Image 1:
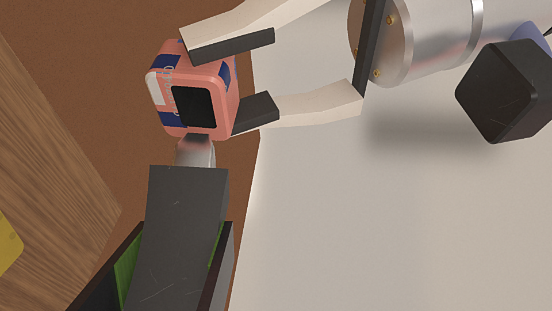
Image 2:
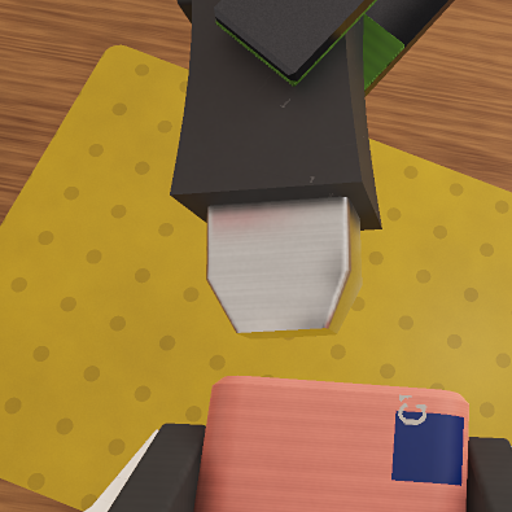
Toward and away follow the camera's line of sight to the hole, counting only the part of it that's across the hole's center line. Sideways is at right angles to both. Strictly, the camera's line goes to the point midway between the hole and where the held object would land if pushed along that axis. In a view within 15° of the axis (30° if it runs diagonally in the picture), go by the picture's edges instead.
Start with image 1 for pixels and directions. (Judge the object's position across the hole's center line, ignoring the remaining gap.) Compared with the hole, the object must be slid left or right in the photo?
Left

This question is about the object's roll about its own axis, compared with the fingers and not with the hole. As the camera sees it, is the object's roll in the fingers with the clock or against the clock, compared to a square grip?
with the clock

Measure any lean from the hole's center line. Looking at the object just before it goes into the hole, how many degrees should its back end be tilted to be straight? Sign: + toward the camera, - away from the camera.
+4°

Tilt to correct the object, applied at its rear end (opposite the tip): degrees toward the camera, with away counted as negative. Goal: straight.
4°

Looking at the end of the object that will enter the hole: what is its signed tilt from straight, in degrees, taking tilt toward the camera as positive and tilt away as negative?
4°

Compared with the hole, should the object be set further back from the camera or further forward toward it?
Further forward

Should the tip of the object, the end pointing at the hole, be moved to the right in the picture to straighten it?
Yes

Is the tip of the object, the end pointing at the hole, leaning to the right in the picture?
No

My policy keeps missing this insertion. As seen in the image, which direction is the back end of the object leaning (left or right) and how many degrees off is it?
Right, 8 degrees

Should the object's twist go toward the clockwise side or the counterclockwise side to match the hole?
counterclockwise

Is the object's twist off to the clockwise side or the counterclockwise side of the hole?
clockwise

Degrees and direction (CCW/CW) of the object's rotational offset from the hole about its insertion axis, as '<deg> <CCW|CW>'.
6 CW
